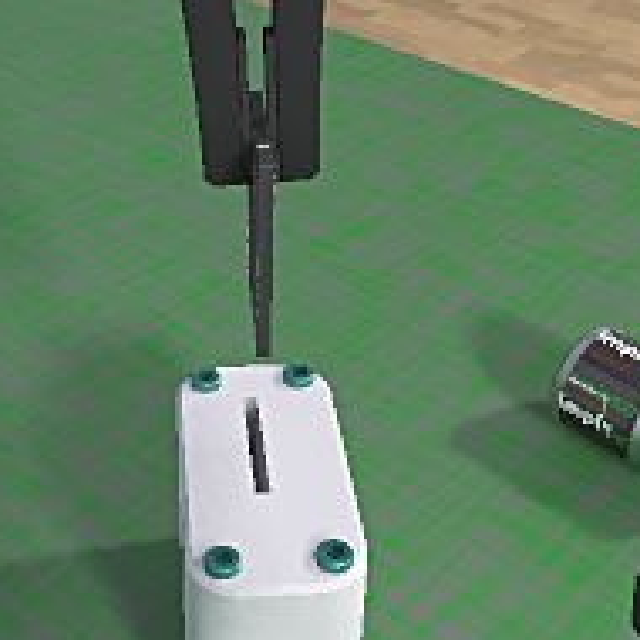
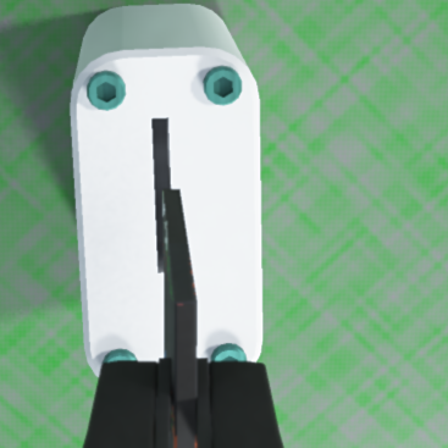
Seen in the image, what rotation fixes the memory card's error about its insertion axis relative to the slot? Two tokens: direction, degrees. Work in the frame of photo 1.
anticlockwise 2

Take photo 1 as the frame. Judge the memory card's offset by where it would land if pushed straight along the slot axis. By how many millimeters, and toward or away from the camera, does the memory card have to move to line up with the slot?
1.1 mm away from the camera.
